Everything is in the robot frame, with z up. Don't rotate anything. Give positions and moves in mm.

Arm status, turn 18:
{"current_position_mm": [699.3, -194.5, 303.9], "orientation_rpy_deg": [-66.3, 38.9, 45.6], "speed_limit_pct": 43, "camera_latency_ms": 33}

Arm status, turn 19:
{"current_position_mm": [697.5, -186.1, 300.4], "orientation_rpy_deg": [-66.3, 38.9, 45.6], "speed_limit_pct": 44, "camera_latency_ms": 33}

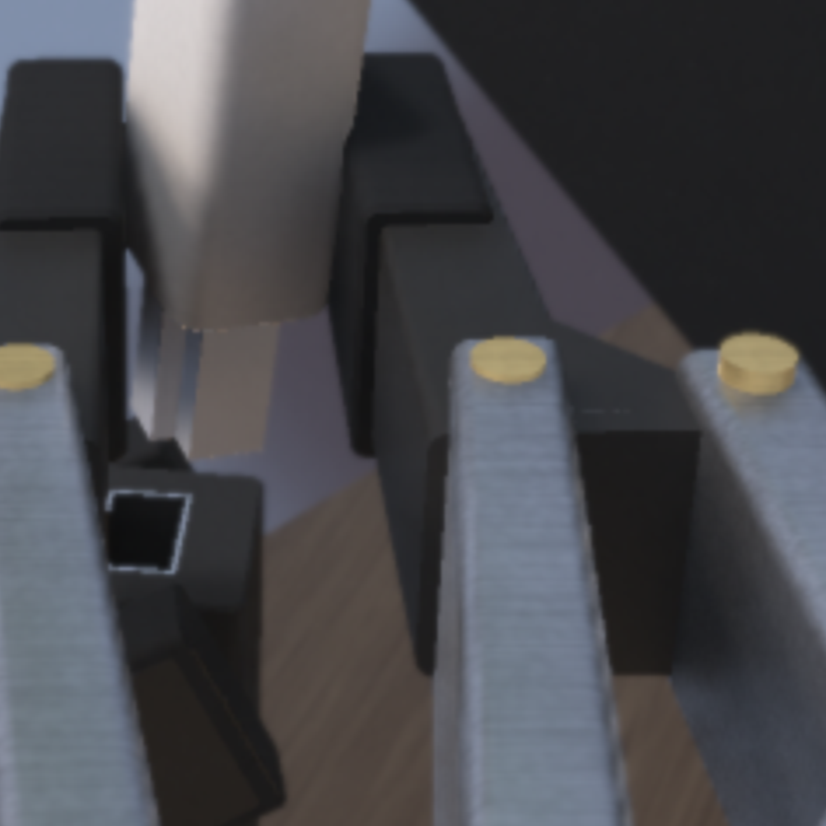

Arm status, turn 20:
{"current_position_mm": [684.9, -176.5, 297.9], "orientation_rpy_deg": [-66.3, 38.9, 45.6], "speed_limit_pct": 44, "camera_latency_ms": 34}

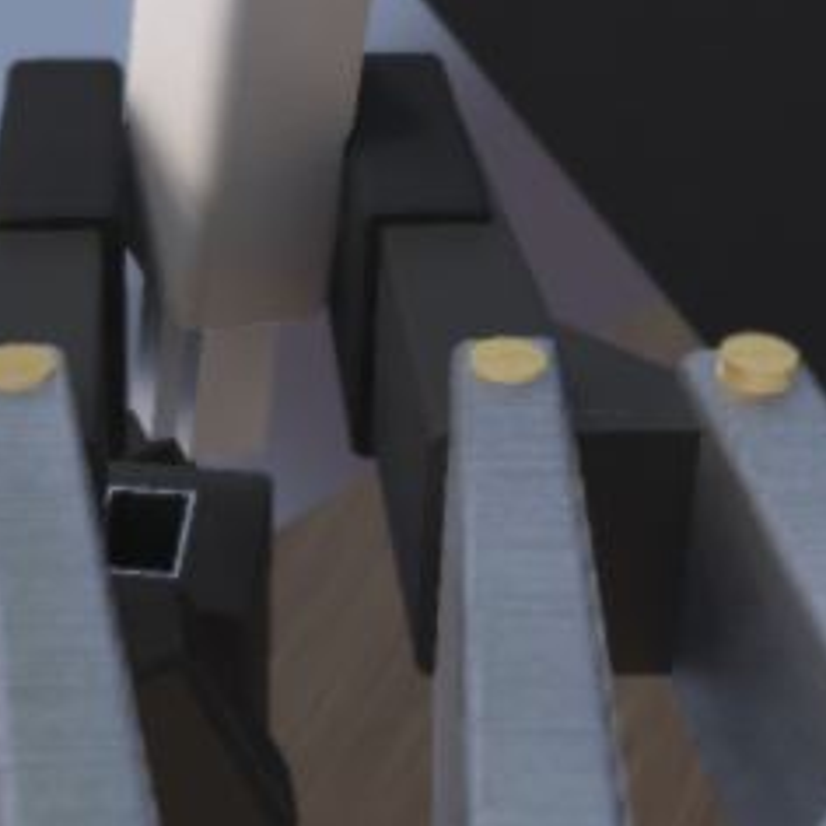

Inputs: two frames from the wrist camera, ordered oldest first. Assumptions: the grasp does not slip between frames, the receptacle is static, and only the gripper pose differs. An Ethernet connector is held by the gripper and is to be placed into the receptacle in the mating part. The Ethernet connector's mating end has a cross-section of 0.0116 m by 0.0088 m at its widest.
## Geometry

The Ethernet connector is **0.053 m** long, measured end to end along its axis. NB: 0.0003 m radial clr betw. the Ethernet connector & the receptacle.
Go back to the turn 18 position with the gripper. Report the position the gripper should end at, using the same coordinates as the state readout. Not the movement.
[699.3, -194.5, 303.9]

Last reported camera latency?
34 ms

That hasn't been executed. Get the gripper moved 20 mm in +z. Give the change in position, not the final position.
[0.0, 0.0, 20.0]
